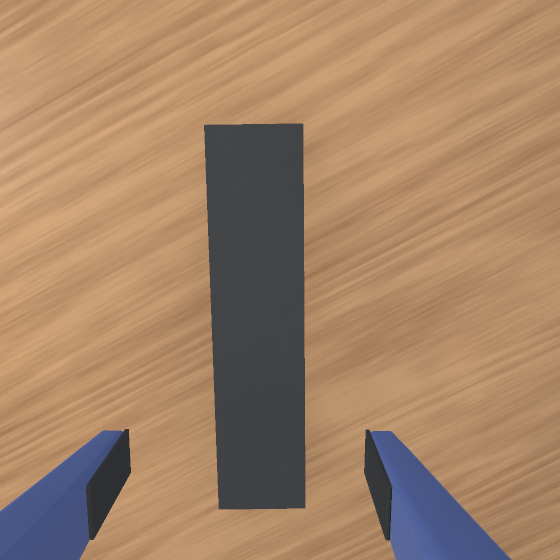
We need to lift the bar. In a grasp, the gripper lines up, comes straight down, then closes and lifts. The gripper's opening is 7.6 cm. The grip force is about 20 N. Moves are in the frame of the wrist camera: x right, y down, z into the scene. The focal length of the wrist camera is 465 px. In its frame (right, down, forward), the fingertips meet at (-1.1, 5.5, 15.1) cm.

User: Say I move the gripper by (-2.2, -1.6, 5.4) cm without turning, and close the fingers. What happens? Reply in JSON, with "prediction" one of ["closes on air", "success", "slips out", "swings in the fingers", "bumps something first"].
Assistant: {"prediction": "bumps something first"}
